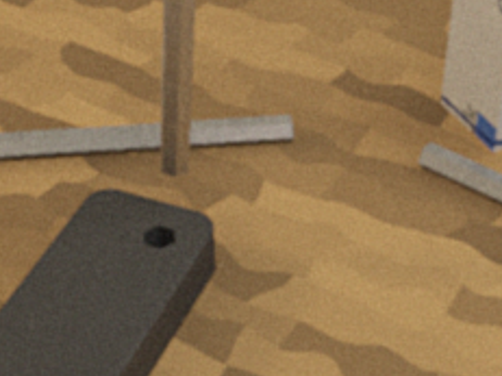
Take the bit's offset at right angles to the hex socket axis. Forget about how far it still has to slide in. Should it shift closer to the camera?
Yes
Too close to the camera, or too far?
Too far.
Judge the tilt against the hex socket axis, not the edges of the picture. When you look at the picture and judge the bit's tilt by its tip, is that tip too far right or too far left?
The tip is too far left.
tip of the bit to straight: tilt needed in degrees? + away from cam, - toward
+3°
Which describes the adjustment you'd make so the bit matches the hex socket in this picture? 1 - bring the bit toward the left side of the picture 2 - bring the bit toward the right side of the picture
1
